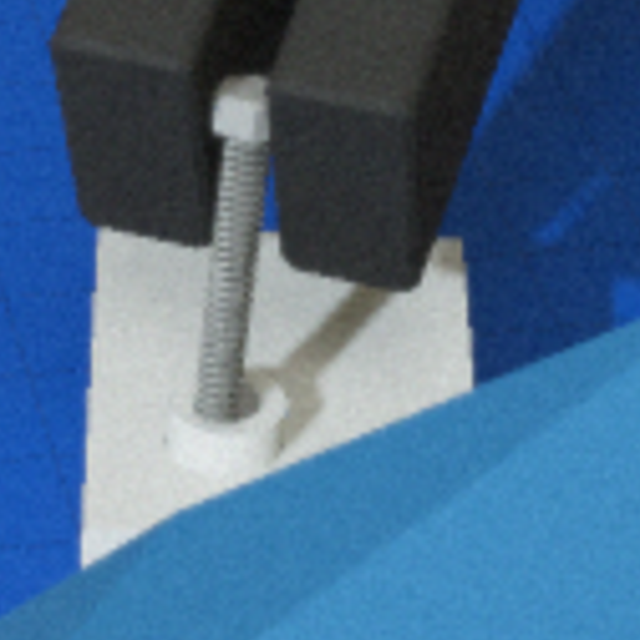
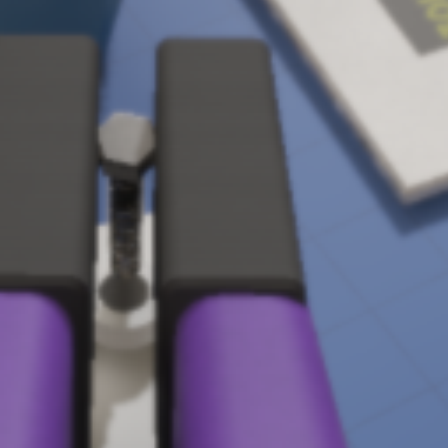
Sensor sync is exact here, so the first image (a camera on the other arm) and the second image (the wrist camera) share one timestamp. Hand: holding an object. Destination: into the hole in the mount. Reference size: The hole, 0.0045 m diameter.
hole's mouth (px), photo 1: (227, 401)
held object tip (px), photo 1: (214, 417)
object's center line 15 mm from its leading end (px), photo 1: (242, 194)
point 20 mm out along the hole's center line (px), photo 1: (247, 126)
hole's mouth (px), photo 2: (124, 291)
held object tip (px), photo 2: (125, 264)
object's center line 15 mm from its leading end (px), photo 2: (126, 180)
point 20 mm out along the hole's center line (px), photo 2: (126, 139)
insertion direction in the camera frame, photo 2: [-0.01, 0.68, 0.73]
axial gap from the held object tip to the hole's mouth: 0.4 mm
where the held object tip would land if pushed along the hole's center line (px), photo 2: (125, 267)
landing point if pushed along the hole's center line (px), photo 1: (214, 422)
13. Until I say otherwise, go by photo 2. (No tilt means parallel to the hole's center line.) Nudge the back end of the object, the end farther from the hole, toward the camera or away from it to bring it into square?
Away from it
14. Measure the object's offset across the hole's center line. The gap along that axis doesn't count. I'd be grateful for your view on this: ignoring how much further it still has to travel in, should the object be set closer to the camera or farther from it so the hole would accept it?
closer
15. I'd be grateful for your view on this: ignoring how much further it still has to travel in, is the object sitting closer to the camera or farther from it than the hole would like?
farther
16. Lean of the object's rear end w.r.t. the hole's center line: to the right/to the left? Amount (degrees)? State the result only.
0°
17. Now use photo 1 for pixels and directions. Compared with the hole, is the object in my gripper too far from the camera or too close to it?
It's too close to the camera.
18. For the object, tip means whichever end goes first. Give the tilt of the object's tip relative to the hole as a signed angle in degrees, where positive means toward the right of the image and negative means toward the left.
-3°
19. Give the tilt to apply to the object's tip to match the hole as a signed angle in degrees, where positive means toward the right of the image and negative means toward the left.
+3°
